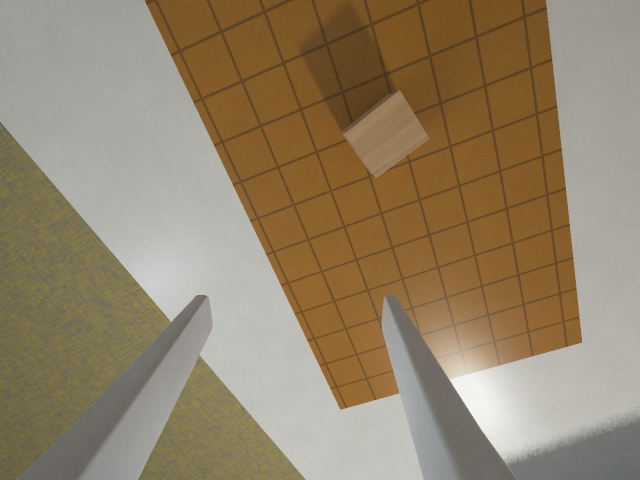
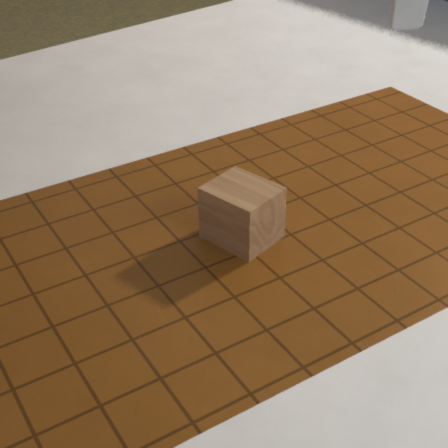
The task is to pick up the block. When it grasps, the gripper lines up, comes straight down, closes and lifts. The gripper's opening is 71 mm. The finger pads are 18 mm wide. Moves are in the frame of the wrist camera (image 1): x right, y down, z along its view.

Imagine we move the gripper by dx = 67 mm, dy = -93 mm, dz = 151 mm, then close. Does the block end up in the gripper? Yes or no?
No
